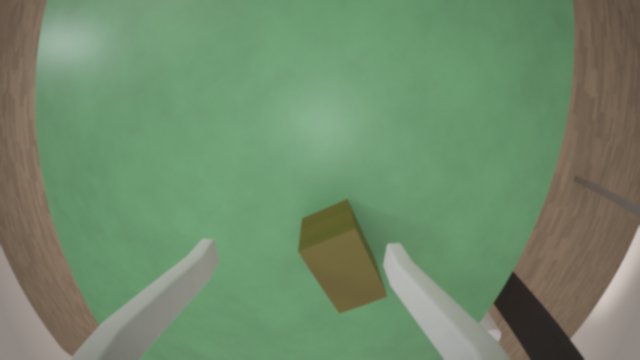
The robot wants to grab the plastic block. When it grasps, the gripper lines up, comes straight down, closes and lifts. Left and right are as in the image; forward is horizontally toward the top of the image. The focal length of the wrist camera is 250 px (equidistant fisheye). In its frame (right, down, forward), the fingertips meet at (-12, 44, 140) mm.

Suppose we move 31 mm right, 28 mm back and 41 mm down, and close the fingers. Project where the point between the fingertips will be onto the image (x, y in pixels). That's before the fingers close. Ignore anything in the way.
(344, 253)

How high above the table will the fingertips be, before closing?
15 mm

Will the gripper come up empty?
No
